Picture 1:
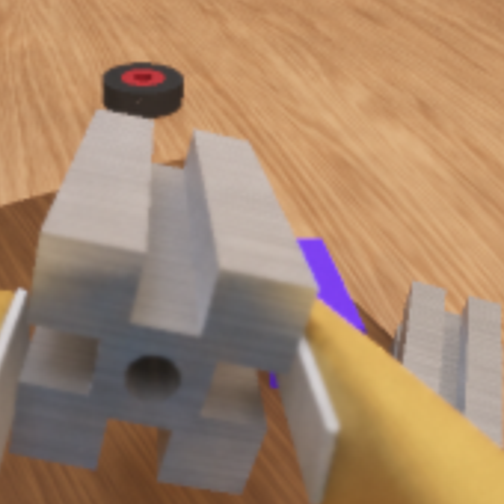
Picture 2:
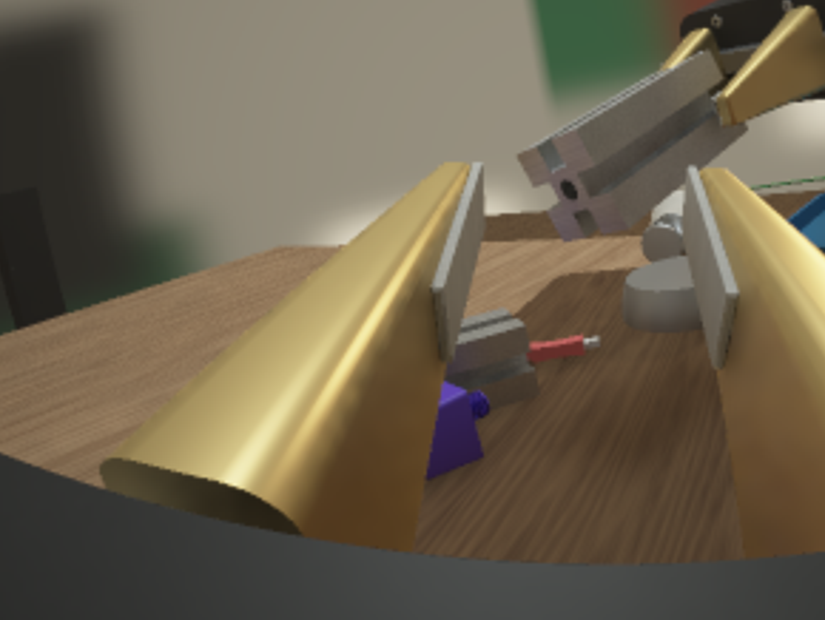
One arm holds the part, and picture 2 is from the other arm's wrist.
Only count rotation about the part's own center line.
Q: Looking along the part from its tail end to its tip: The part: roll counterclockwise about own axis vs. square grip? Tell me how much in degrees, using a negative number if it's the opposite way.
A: -11
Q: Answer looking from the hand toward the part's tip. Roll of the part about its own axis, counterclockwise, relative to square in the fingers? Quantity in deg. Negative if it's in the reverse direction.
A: -11
